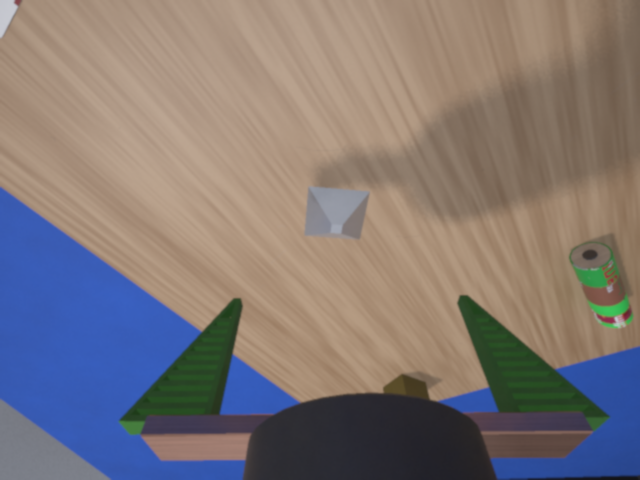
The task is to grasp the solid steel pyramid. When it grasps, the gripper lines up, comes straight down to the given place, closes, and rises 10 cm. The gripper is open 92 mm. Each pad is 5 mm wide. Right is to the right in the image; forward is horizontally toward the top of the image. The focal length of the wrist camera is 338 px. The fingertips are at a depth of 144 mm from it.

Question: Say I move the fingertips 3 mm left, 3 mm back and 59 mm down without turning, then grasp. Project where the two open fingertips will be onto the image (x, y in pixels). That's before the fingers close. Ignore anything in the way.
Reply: (256, 226) and (418, 223)

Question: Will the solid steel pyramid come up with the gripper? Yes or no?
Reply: No

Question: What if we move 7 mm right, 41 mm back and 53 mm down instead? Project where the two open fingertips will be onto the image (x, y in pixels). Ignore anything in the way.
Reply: (277, 280) and (425, 278)
